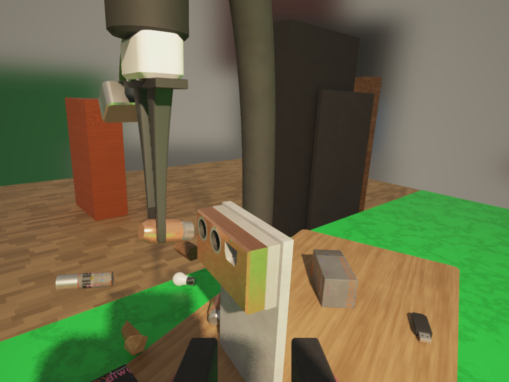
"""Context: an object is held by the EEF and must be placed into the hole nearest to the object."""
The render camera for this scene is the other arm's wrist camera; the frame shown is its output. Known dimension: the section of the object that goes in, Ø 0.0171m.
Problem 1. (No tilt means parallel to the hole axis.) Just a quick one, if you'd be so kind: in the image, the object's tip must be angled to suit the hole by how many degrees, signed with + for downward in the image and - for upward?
-8°

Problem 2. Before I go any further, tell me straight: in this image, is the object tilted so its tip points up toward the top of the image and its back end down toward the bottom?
No

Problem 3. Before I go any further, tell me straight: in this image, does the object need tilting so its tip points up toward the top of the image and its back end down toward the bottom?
Yes

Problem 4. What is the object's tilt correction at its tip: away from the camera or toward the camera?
The tip needs 12° toward the camera.
